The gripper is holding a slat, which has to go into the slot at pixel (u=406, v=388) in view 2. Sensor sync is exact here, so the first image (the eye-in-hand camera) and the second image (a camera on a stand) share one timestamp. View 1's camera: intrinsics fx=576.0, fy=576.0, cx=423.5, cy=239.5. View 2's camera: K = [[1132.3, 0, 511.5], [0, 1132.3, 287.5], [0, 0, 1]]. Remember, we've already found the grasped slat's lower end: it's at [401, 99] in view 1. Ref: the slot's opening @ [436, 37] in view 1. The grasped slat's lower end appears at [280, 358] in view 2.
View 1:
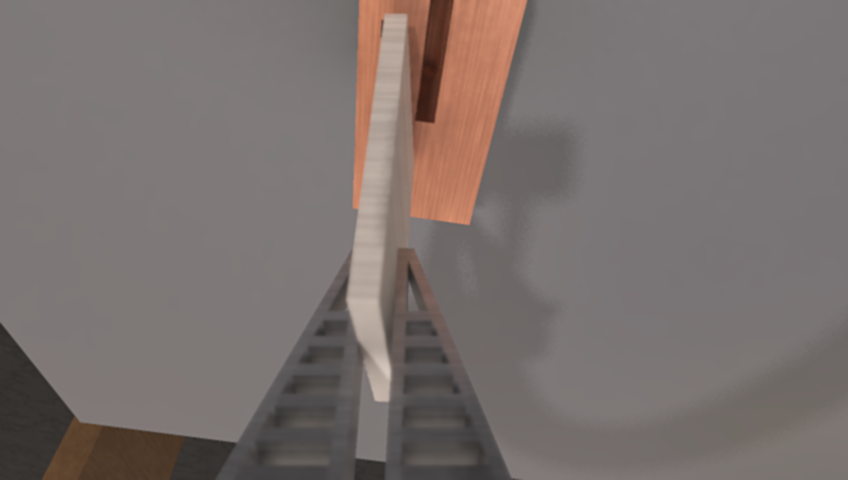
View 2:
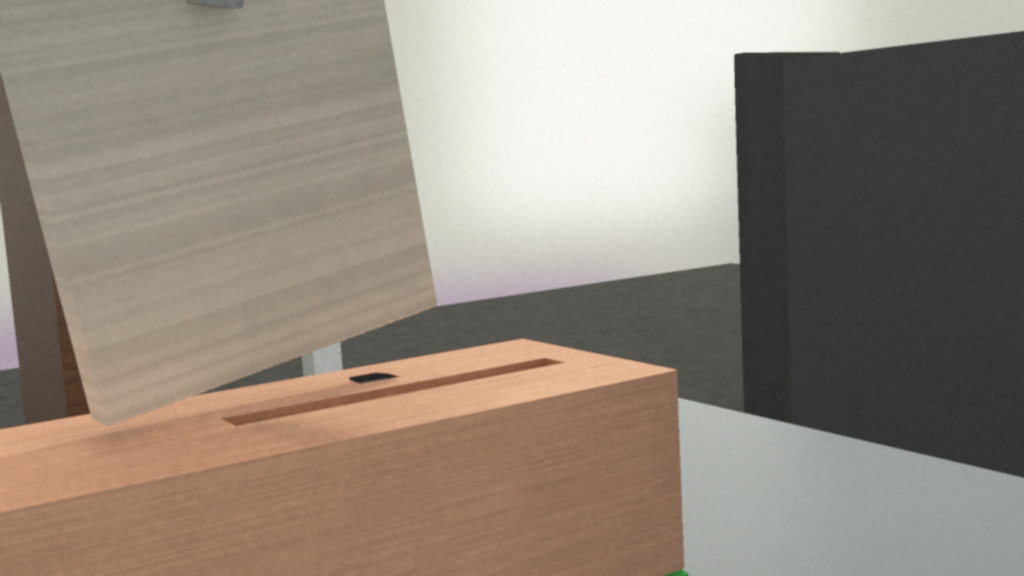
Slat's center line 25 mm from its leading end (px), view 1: [395, 158]
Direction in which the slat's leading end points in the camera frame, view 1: [0.05, -0.84, 0.54]
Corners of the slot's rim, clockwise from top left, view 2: [220, 418], [545, 357], [566, 362], [235, 426]
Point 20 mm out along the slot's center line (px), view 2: [398, 275]
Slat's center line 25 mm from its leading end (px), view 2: [250, 216]
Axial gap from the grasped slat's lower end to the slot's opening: 7.4 mm
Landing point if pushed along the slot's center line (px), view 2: [283, 399]
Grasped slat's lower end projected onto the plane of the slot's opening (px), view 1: [403, 87]

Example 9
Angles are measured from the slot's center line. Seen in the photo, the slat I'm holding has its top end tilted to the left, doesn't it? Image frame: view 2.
Yes

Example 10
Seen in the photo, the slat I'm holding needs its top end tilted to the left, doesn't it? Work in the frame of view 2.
No

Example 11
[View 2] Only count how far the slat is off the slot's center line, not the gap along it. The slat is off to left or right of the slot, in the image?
Left

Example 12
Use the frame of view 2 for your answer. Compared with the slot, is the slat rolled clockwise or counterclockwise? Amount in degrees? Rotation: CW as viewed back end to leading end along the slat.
7° counterclockwise

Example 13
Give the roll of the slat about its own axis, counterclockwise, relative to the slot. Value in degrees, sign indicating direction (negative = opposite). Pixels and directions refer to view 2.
7

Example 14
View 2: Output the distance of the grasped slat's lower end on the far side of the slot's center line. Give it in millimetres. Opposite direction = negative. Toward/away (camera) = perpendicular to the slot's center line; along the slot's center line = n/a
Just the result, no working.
-0.4

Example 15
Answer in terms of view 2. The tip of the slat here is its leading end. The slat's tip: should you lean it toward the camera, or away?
toward

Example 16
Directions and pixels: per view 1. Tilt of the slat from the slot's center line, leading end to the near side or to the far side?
Near side

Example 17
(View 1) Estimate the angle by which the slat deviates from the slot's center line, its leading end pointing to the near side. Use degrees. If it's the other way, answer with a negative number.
9
